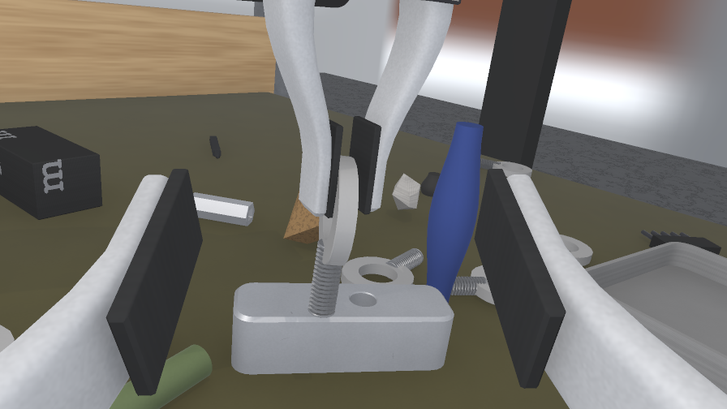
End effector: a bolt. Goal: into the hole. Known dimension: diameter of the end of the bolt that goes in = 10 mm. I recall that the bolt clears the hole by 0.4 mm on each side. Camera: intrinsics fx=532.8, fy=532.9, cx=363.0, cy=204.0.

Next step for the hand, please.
Swing the bolt's tail end 2.5° to the left, pivoting on its lower end. Move the bolt 15.2 mm to the right and 21.3 mm further from the camera. Then slide it straight in.
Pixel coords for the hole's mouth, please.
(363, 299)
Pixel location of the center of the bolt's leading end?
(321, 310)
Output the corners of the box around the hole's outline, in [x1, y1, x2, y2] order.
[349, 292, 376, 306]
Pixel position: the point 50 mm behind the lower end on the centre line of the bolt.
(341, 178)
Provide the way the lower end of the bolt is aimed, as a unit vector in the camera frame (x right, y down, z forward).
[-0.16, 0.93, 0.32]
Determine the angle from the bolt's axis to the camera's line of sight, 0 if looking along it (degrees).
59.3°
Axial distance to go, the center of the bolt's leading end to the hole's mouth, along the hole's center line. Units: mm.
5.5 mm
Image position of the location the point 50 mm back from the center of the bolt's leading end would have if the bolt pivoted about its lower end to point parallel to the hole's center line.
(335, 178)
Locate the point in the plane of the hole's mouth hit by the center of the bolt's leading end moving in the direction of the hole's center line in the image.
(319, 323)
